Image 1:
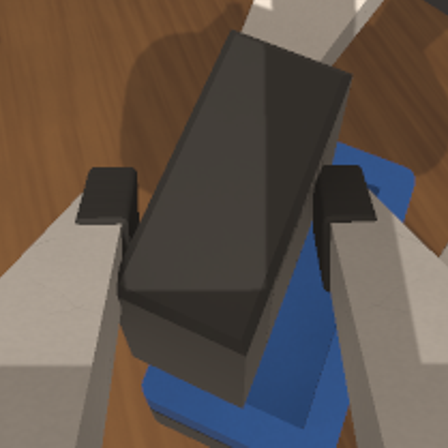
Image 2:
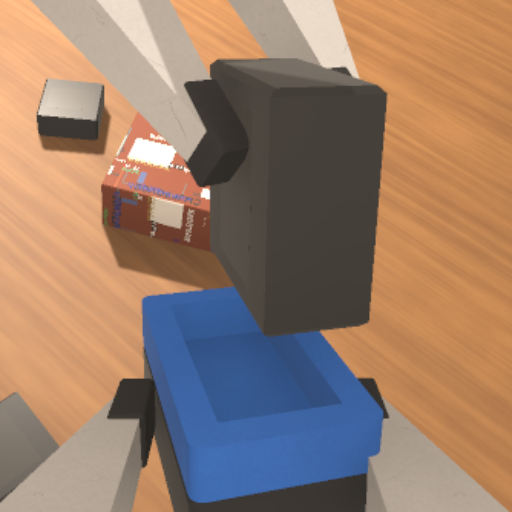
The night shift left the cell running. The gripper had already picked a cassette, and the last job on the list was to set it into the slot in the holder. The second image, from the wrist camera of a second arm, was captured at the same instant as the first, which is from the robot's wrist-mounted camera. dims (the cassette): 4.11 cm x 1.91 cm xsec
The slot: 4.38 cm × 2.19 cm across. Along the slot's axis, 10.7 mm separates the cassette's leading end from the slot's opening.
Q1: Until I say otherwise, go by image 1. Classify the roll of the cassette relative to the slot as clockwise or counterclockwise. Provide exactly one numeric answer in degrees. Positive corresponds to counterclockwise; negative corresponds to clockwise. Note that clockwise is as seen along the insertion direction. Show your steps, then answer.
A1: Across its leading end, its midline runs from (191, 242) to (282, 282)
Matched to the slot, that would run from (191, 243) to (282, 281)
So it's rolled about 1° clockwise
So: -1

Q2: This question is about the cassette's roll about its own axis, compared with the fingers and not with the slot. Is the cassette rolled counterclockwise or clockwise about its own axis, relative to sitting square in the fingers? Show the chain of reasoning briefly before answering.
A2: Across its leading end, its midline runs from (191, 242) to (282, 282)
Square in the fingers, that would run from (187, 262) to (285, 261)
So it's rolled about 24° clockwise
So: clockwise

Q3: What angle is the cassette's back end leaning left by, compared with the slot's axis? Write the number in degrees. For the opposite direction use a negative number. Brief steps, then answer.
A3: Leading end at (236, 262)
30 mm back along its center line: (237, 203)
If it were straight, that would be at (237, 203)
The difference has a component of 0.3 px right
At about 6.89 px/mm, that's 0.3 / 6.89 = 0.0 mm
Its back end leans asin(0.0 / 30) = 0° that way
So: 0

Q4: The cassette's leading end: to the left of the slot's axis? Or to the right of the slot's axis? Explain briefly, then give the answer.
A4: Leading end at (236, 262), slot at (286, 276)
Gap along the axis ≈ 10.7 mm
Pushed straight in, it lands at (236, 279)
Its miss has a component of 50.1 px left
Scale that way ≈ 5.58 px/mm
Offset = 50.1 / 5.58 = 9.0 mm
So: left

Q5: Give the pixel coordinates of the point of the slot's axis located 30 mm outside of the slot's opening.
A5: (295, 223)

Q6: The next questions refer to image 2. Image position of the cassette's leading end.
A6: (279, 285)

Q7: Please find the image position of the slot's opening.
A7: (245, 347)

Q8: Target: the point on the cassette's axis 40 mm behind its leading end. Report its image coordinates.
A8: (286, 82)

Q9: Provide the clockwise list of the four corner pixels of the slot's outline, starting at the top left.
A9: (169, 304), (264, 294), (342, 403), (217, 422)

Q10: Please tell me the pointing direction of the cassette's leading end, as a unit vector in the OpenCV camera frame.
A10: [-0.01, 0.95, 0.32]

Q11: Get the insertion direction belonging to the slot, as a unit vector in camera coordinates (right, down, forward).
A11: [-0.01, 0.95, 0.32]

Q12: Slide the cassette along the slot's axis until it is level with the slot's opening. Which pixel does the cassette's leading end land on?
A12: (278, 333)

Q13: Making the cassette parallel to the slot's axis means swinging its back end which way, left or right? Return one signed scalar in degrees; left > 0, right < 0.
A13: 0
